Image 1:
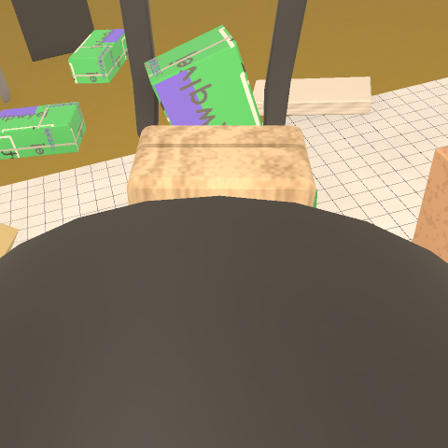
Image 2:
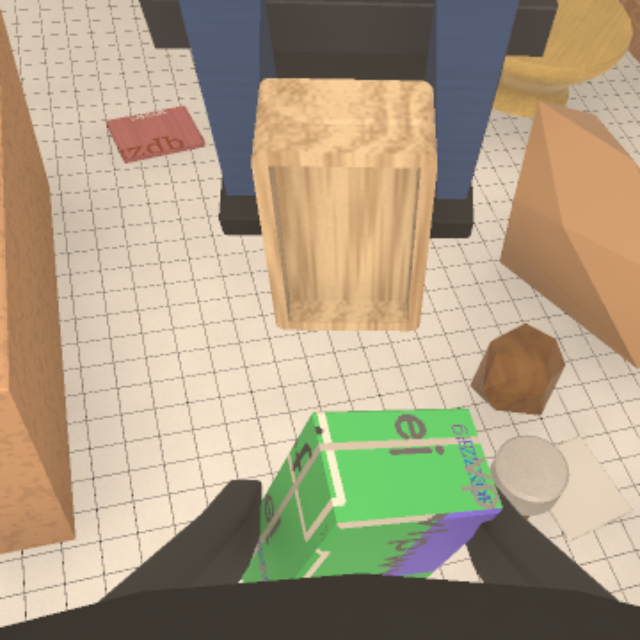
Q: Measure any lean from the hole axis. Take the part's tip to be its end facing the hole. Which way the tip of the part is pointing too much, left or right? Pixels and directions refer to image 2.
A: It points too much to the left.
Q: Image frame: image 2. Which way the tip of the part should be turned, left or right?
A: It should be turned to the right.
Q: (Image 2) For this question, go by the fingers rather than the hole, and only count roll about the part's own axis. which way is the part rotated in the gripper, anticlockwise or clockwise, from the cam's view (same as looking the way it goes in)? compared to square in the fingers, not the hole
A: clockwise
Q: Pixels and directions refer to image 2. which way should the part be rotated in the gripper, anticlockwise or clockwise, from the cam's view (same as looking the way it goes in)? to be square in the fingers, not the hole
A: anticlockwise
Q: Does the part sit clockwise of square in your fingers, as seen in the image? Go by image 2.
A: Yes
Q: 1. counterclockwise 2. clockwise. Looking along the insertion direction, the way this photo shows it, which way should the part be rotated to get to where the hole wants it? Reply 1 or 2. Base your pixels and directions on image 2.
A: 1
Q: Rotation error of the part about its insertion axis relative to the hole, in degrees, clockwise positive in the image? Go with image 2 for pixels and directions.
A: +20
